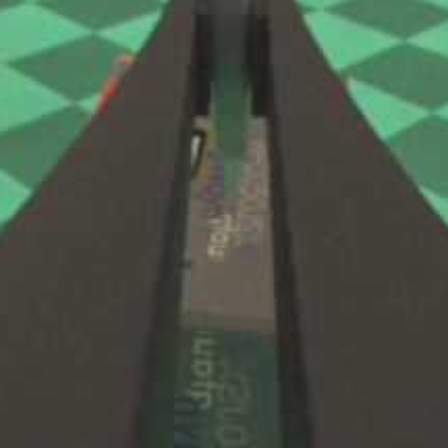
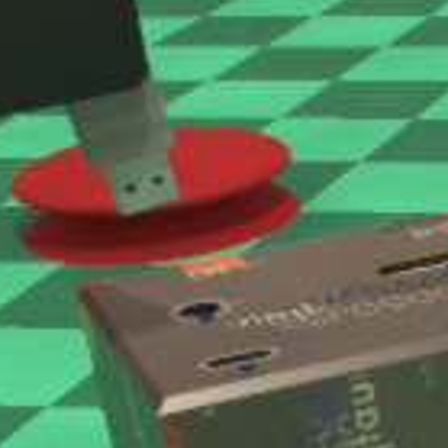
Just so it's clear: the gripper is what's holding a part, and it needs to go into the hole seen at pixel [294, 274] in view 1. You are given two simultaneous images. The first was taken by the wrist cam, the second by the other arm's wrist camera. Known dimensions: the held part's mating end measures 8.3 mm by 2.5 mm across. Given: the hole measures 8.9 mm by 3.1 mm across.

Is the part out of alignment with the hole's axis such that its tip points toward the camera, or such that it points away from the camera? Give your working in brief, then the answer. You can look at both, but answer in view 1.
If it were straight, the part would be seen about 60° from end-on
It's seen about 53° from end-on
Its tail end leans 60 - 53 = 7° toward the camera, so its tip points away from the camera
Answer: away
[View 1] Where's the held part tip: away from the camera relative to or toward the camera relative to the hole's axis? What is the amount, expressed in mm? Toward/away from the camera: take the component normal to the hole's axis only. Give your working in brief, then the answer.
View 1: tip at [233, 178], hole at [294, 274]
View 2: tip at [150, 206], hole at [239, 358]
Let g be the gap along the axis, d the offset away from view 1's camera, and s the offset to the right in view 1
s ≈ -10.5 mm
In view 1 it looks 13.1 mm out along the axis: 0.83 g + 0.56 d + 0.02 s = 13.1
In view 2 it looks -7.3 mm across the axis (right is positive): 0.97 d + 0.23 s = -7.3
Solving: g = 19.4 mm, d = -5.0 mm
Answer: toward, 5.0 mm
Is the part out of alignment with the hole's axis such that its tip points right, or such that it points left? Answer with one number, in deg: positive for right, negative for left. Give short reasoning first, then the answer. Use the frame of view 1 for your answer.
Tip at [233, 178]
20 mm back along its center line: [231, 66]
If it were straight, that would be at [237, 58]
The difference has a component of 4.3 px left
At about 6.58 px/mm, that's 4.3 / 6.58 = 0.7 mm
Its tail end leans asin(0.7 / 20) = 2° that way, so its tip points right
Answer: 2
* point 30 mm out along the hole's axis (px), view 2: [195, 138]
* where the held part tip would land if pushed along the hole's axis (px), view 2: [180, 344]
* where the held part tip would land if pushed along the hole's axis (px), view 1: [229, 289]
